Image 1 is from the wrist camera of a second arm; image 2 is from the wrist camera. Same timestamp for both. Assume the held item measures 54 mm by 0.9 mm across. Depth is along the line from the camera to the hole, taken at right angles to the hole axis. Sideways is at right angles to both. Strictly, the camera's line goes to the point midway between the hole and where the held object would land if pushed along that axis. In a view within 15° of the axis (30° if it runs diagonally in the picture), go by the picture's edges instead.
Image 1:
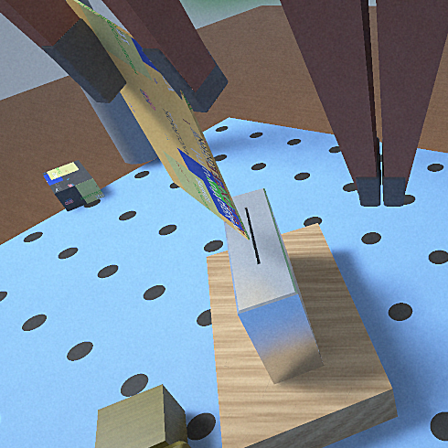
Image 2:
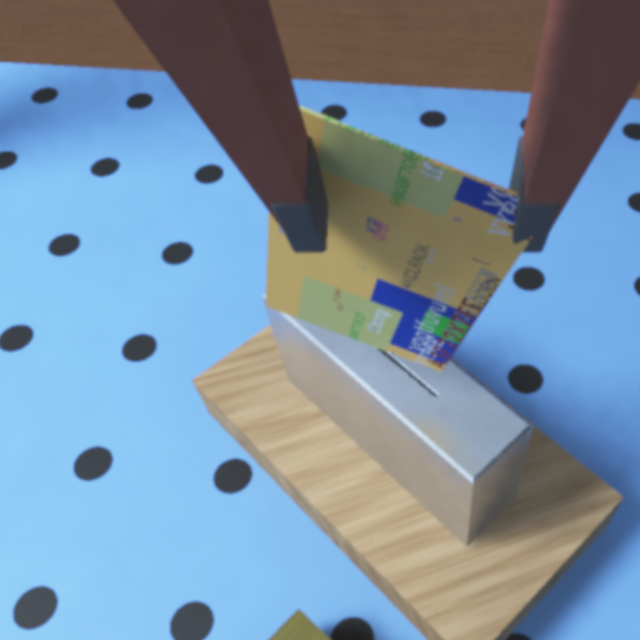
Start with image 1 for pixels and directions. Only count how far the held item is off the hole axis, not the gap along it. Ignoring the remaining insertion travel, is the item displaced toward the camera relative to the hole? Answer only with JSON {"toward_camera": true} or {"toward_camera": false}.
{"toward_camera": true}
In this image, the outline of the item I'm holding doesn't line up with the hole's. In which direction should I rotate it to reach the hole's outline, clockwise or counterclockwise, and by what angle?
Clockwise, 29.5°.
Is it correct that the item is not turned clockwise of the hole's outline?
Yes
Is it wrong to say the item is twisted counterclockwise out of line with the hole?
No
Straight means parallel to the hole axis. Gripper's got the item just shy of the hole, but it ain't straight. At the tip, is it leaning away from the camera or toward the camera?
Away
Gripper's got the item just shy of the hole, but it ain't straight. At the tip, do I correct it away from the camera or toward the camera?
Toward
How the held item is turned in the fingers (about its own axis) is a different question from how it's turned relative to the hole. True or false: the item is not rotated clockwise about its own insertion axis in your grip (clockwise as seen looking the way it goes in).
False
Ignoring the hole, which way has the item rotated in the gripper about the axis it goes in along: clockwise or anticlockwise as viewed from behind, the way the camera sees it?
clockwise
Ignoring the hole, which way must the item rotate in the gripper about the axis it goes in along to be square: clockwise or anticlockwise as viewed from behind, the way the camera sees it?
anticlockwise
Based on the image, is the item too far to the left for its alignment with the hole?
Yes
